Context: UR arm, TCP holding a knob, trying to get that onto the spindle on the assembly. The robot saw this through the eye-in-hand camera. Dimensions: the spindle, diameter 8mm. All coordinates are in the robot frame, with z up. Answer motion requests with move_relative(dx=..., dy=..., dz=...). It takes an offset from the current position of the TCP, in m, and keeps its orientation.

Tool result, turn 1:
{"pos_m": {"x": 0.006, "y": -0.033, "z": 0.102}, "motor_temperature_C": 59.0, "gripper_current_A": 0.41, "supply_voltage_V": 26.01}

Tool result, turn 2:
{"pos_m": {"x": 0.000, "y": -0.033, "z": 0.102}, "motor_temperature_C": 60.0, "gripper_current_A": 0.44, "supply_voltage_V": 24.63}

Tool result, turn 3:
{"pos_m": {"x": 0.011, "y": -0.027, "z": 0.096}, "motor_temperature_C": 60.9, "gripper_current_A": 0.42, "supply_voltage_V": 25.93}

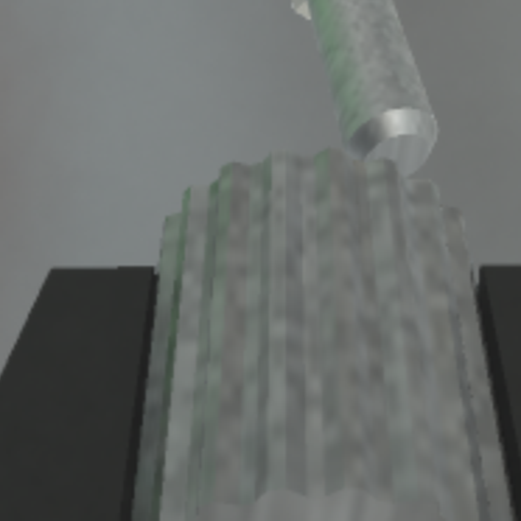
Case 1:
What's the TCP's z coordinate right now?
0.096 m
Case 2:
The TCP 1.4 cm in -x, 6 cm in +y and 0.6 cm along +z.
move_relative(dx=-0.014, dy=0.060, dz=0.006)
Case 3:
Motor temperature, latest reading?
60.9 C
